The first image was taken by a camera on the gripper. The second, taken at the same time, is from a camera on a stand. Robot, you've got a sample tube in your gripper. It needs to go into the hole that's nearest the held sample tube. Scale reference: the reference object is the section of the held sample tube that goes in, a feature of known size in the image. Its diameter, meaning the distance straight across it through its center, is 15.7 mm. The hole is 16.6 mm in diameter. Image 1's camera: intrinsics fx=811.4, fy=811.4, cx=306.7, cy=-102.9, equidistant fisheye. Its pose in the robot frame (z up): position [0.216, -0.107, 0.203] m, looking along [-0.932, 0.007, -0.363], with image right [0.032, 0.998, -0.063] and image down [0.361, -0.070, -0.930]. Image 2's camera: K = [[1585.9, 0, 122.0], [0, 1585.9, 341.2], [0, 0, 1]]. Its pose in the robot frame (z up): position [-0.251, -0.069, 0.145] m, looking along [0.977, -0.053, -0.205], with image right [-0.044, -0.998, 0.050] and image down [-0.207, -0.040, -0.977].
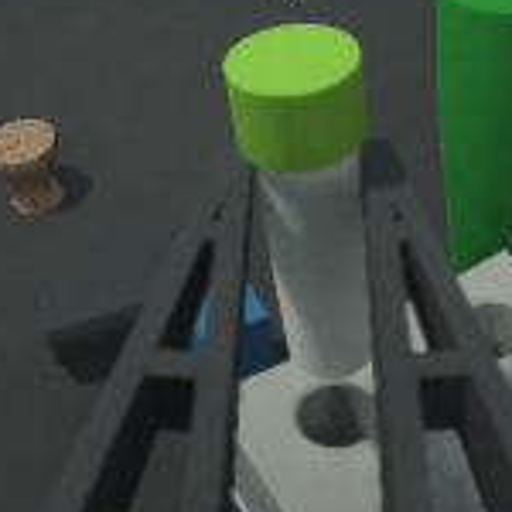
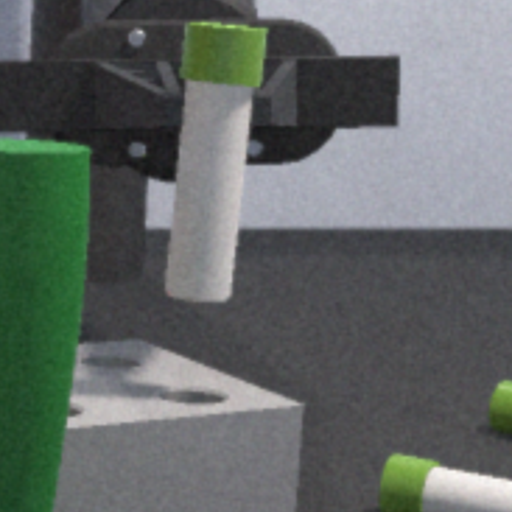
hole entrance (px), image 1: (337, 412)
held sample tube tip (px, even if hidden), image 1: (333, 349)
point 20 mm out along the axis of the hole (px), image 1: (333, 357)
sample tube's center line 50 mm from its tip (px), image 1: (302, 138)
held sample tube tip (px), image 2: (197, 296)
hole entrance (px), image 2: (191, 394)
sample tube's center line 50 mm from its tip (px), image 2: (219, 86)
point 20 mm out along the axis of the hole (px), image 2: (196, 314)
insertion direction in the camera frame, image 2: [-0.05, 0.98, 0.21]
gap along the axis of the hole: 24.2 mm
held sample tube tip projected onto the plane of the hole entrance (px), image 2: (191, 393)
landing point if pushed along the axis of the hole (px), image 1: (338, 416)
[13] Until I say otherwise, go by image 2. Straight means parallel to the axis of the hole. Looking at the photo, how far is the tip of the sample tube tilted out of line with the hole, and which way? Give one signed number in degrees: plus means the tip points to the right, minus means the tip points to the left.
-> -3°
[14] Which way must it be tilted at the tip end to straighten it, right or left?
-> right
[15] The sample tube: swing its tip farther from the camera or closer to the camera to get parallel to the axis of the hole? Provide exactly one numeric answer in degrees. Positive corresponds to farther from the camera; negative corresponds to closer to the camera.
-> -1
